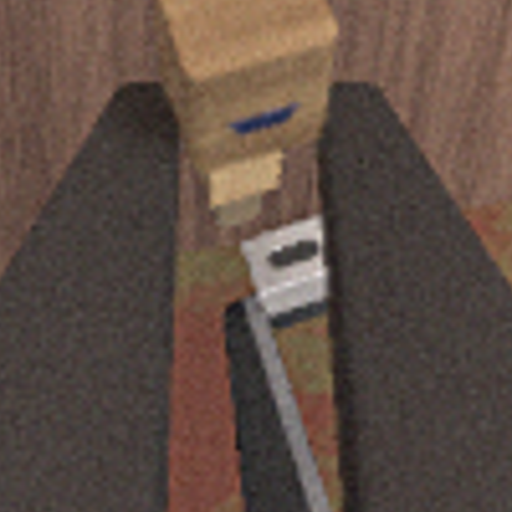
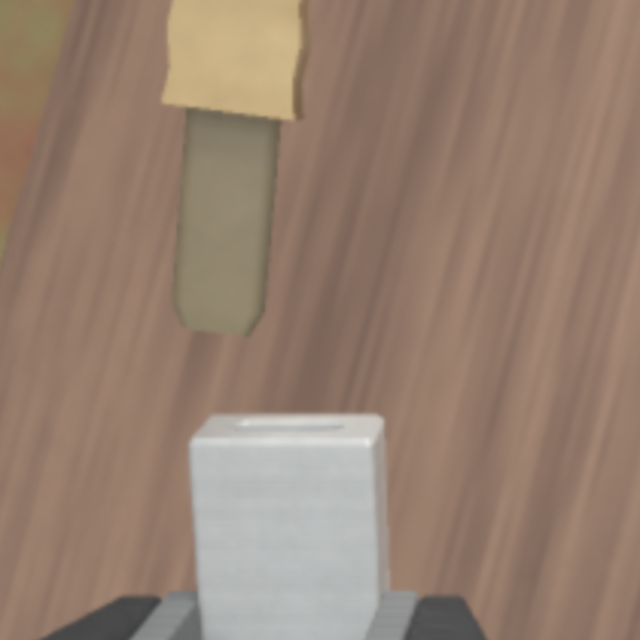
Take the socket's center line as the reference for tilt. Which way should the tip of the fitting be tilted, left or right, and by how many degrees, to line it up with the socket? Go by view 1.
Right, 5 degrees
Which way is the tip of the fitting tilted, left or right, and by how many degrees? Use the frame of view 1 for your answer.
Left, 5 degrees
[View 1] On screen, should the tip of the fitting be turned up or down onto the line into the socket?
up
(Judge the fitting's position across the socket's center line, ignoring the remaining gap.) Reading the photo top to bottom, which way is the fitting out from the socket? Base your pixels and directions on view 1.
Toward the top
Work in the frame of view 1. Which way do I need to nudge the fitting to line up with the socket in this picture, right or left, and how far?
Right, 6.5 mm
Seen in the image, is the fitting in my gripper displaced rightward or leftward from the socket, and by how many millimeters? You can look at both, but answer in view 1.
Leftward, 6.5 mm
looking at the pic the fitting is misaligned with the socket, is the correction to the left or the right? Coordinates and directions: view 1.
to the right
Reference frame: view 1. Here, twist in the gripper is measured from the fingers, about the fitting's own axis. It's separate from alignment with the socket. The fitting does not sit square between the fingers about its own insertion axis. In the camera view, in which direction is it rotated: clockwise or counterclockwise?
Counterclockwise
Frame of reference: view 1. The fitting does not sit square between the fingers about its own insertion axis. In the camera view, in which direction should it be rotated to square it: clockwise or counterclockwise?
Clockwise
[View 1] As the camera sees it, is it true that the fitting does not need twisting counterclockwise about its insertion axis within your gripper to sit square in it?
Yes
